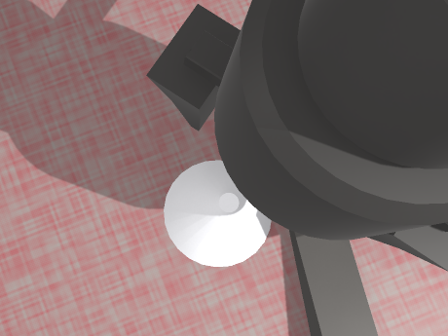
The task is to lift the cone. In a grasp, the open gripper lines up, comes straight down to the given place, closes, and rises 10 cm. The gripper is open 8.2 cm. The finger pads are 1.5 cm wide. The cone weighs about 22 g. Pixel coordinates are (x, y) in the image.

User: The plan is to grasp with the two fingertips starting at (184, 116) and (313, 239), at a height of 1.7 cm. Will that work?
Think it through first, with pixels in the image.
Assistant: Way in: clear.
The fingers overlap it by 0.3 cm from their tips.
They only catch its edge, so the first finger pushes it aside.
Answer: No.
